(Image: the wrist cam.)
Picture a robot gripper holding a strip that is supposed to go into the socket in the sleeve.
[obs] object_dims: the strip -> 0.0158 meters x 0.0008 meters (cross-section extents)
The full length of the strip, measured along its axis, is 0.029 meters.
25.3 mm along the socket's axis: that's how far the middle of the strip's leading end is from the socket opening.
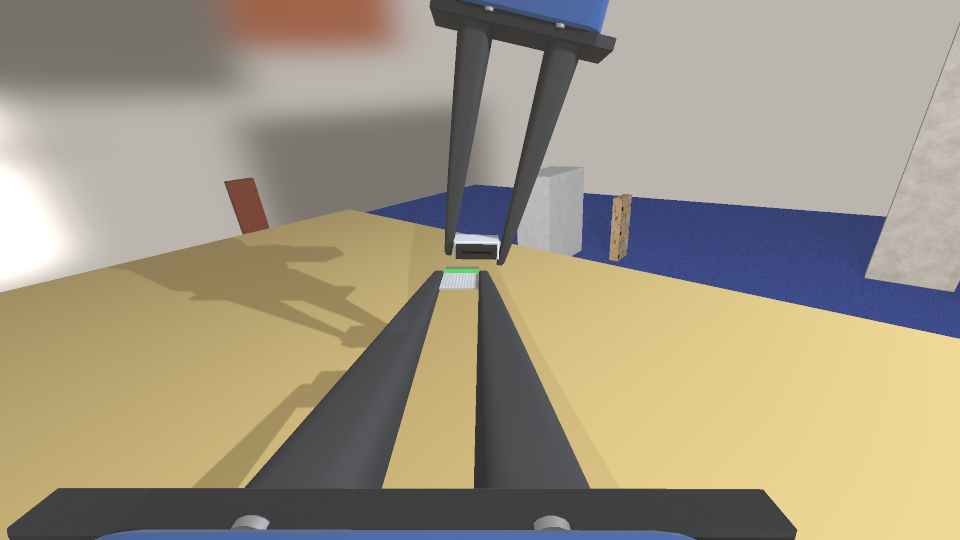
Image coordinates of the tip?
[462, 267]
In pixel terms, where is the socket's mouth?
[476, 253]
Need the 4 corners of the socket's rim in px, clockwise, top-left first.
[461, 251], [491, 252], [491, 254], [461, 254]
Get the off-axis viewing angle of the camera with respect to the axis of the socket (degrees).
15.0
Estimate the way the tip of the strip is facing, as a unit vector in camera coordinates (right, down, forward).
[0.00, -0.30, 0.95]
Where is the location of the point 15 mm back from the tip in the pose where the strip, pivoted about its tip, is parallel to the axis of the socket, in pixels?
[460, 277]
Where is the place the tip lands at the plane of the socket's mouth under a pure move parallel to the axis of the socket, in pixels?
[464, 253]
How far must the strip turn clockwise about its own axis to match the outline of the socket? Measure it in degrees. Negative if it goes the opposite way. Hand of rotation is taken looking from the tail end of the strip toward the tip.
1.0
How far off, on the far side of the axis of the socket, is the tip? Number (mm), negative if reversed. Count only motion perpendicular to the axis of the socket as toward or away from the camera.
1.0
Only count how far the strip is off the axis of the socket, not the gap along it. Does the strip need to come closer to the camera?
Yes.
